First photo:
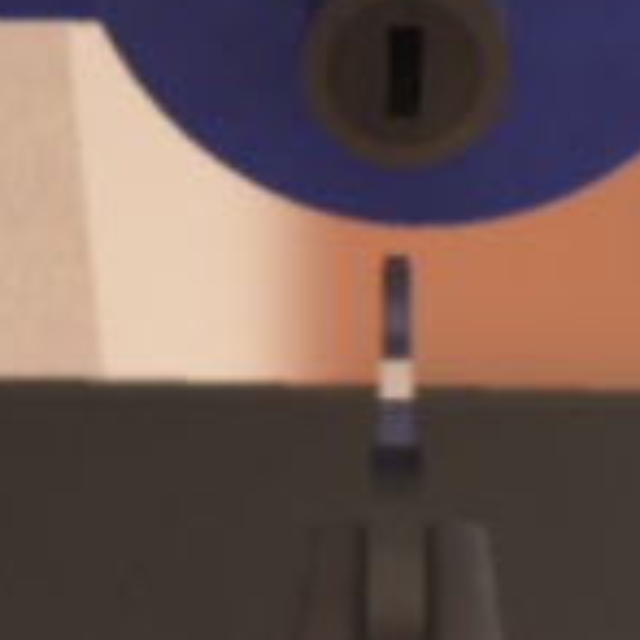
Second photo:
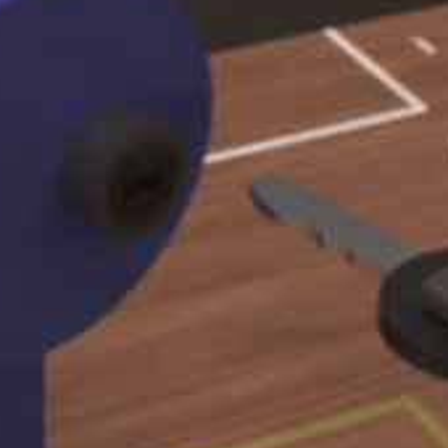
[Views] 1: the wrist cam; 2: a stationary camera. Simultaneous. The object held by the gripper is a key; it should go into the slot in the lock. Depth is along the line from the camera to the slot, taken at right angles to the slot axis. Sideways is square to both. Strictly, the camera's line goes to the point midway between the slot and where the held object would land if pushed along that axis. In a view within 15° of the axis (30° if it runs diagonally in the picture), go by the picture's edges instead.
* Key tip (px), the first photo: (396, 266)
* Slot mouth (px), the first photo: (404, 73)
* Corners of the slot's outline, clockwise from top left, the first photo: (388, 25), (424, 26), (420, 119), (385, 118)
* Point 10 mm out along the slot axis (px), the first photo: (405, 135)
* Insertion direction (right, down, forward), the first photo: [0.00, -0.77, 0.64]
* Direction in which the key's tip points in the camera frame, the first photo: [0.00, -0.78, 0.63]
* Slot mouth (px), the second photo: (143, 184)
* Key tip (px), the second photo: (255, 185)
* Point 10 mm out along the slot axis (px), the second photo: (188, 213)
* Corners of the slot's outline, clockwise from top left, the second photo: (120, 185), (165, 165), (165, 183), (120, 203)
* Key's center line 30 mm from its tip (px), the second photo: (407, 274)
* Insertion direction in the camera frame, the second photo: [-0.67, -0.34, 0.66]
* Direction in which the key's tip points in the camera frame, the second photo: [-0.68, -0.33, 0.65]
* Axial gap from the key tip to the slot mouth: 10.1 mm
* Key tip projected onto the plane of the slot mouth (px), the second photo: (208, 158)
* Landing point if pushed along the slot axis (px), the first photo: (396, 202)
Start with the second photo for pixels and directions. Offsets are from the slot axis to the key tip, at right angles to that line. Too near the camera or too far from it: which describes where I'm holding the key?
Too far from it.
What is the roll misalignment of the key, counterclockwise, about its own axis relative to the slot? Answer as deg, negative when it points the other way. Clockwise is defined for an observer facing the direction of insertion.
2
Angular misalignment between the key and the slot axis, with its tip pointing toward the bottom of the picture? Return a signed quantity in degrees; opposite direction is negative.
0
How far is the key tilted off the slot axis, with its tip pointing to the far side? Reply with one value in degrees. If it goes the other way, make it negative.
0
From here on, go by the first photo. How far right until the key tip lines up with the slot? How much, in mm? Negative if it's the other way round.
0.8
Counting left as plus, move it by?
-0.8 mm
